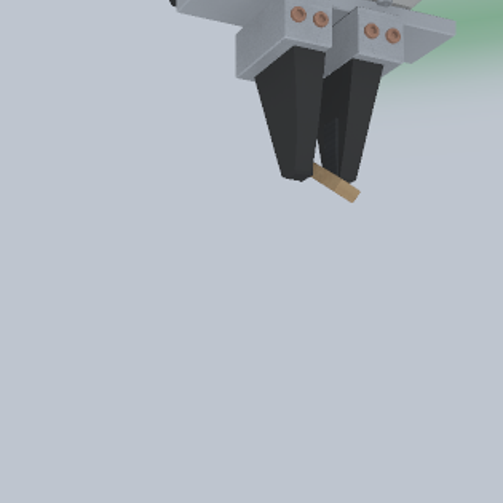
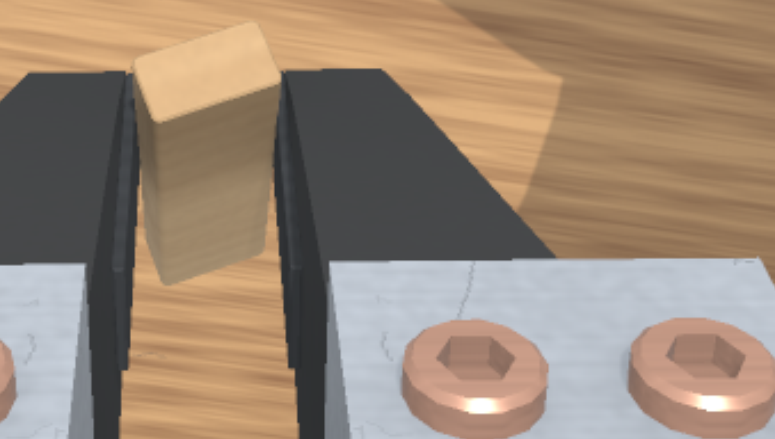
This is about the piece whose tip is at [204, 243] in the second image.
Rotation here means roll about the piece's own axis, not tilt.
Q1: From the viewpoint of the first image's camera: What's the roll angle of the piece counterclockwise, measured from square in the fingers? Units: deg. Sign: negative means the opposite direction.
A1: -19

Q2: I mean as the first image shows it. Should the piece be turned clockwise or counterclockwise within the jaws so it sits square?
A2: counterclockwise
